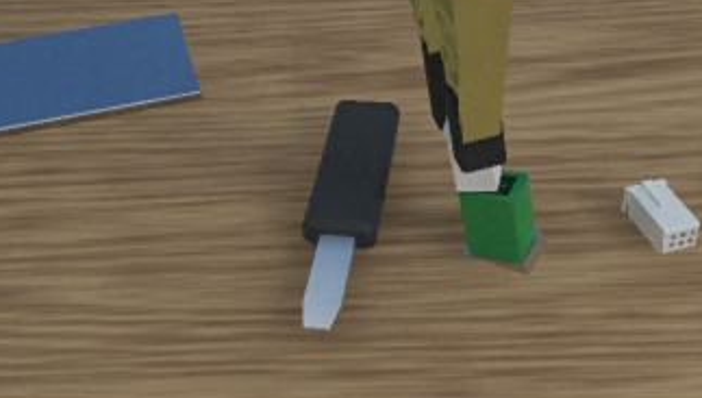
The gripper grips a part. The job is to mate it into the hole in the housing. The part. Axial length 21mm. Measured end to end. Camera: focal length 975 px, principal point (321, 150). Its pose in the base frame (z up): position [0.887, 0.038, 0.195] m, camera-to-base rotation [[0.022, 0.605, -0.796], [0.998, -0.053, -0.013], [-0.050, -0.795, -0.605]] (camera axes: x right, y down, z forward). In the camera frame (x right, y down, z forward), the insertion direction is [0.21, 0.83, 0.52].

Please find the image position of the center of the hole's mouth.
(493, 183)

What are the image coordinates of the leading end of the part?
(479, 182)

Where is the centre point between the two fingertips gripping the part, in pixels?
(467, 138)

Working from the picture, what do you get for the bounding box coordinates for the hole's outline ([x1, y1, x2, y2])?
[467, 172, 518, 196]

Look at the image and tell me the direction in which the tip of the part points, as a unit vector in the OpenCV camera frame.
[0.24, 0.80, 0.55]

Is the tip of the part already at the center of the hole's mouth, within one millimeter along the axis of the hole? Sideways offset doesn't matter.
Yes

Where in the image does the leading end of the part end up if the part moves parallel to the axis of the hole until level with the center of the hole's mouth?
(479, 184)

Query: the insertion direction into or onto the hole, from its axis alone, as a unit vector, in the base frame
[0.09, 0.16, -0.98]

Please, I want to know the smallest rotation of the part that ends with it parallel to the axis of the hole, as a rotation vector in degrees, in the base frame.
[-1, -2, -1]

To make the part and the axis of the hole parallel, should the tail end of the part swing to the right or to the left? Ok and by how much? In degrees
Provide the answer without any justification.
Right, 1°

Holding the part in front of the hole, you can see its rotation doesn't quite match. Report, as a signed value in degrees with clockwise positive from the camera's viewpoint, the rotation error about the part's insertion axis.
-12 degrees

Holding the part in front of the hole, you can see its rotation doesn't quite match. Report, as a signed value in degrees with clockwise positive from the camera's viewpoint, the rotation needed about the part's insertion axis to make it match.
+12 degrees

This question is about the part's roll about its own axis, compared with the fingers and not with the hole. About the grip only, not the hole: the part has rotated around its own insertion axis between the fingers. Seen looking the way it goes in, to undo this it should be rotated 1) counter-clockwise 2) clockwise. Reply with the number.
1

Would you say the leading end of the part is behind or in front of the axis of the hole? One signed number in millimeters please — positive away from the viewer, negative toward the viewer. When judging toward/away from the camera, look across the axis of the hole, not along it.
1

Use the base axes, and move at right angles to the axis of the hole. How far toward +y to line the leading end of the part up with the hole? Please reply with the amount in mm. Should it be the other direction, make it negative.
4

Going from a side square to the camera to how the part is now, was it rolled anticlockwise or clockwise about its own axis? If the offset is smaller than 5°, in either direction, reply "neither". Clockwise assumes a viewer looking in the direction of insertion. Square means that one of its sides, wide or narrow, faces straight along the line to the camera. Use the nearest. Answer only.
Clockwise

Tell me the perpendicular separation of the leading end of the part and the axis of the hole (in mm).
4 mm
